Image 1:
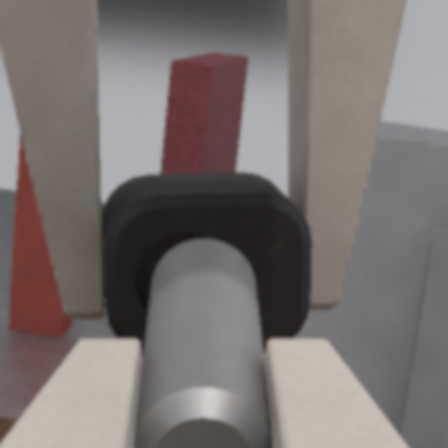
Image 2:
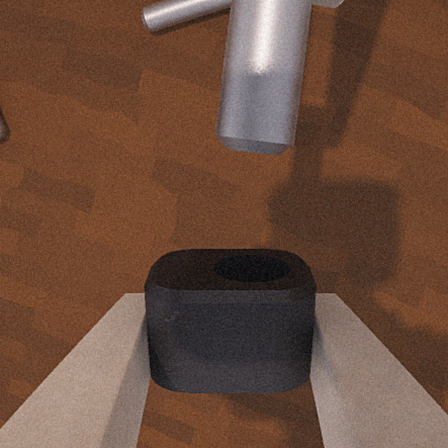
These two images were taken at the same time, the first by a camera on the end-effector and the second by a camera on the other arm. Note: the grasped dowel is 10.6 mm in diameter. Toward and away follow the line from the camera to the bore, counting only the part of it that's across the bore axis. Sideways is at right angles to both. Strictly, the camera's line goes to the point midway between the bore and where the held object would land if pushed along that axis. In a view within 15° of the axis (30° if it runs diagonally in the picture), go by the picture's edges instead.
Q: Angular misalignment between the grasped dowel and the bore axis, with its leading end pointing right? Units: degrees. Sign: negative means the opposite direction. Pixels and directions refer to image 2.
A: -7
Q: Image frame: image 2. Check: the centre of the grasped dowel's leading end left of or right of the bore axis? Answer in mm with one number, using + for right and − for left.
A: 0
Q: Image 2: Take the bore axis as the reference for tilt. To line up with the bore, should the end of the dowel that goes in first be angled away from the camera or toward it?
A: away
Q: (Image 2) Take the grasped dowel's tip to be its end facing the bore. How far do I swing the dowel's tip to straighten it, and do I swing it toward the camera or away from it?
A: 6°, away from the camera
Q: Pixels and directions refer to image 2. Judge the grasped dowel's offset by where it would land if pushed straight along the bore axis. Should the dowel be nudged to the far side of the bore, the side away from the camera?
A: Yes
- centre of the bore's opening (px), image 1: (183, 279)
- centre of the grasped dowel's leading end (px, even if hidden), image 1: (203, 281)
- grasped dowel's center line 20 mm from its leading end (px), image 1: (203, 366)
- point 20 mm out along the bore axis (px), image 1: (203, 329)
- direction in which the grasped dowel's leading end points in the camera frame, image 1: [0.00, -0.43, 0.90]
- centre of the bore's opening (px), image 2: (251, 267)
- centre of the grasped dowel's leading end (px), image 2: (252, 151)
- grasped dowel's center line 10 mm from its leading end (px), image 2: (262, 78)
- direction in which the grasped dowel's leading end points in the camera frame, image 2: [-0.12, 0.95, 0.30]
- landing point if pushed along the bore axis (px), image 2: (251, 279)
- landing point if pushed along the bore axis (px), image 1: (185, 241)
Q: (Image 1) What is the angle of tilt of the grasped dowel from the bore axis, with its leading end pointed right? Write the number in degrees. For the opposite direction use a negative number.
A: 9
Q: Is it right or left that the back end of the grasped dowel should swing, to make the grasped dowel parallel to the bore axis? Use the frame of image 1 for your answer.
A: right
